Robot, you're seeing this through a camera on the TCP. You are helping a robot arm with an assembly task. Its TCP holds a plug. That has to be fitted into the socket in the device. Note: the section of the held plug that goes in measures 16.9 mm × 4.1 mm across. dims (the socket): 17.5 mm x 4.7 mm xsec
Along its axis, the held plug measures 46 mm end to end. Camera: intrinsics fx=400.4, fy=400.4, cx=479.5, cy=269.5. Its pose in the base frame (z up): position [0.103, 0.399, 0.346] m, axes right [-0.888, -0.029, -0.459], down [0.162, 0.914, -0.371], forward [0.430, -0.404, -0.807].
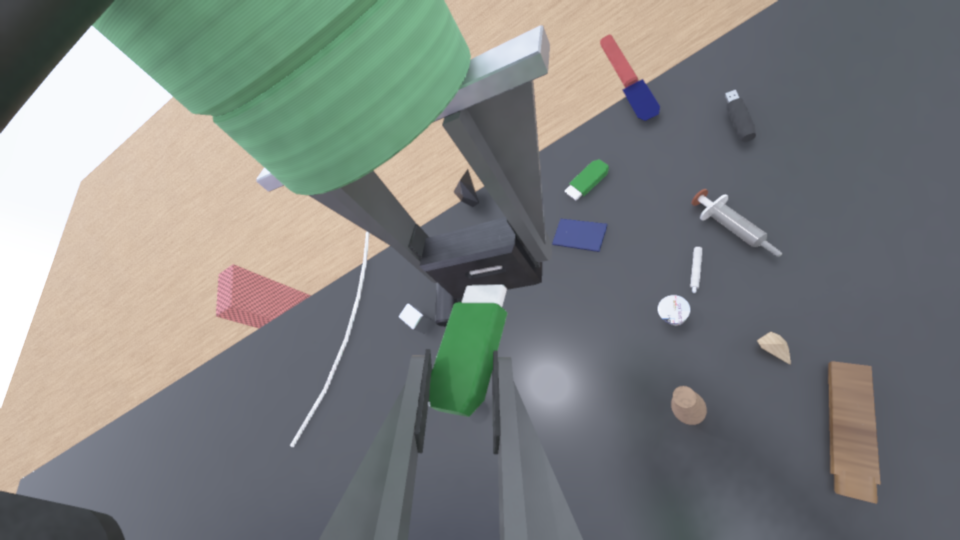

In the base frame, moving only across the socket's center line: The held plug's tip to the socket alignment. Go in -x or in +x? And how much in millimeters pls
+x, 2.4 mm
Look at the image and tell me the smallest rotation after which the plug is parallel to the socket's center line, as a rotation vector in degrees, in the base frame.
[0, -2, 10]
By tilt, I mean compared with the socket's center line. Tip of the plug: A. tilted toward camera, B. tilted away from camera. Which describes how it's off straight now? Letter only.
A
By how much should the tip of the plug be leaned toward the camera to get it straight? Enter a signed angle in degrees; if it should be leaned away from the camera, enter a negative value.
-5.5°
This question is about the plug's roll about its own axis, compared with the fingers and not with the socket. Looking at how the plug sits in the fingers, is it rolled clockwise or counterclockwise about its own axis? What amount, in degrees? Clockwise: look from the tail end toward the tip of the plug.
Counterclockwise, 32.8 degrees
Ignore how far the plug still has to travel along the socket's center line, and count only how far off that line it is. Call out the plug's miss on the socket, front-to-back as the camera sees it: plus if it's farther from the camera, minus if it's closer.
-2.8 mm
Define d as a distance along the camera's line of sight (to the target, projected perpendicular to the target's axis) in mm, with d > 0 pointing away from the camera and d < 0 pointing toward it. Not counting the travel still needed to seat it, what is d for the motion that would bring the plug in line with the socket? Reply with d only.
2.8
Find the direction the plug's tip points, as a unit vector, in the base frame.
[-0.18, -0.97, -0.17]
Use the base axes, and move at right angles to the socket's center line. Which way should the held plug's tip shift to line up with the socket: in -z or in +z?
-z
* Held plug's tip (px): [486, 287]
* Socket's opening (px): [485, 272]
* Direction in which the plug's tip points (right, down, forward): [0.27, -0.85, 0.45]
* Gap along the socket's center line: 8.5 mm
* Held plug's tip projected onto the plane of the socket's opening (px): [488, 268]
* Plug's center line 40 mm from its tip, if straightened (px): [473, 395]
